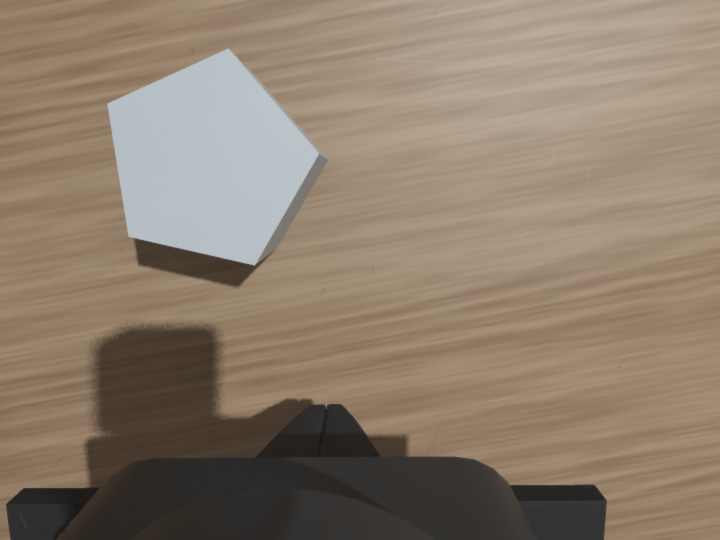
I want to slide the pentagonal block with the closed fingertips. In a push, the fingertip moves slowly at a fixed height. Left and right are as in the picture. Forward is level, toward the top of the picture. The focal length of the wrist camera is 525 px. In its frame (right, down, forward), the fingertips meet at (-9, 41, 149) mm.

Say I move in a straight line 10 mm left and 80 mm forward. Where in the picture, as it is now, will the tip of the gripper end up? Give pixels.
(282, 123)

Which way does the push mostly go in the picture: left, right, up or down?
up

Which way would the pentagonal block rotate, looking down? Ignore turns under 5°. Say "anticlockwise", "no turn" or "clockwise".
anticlockwise
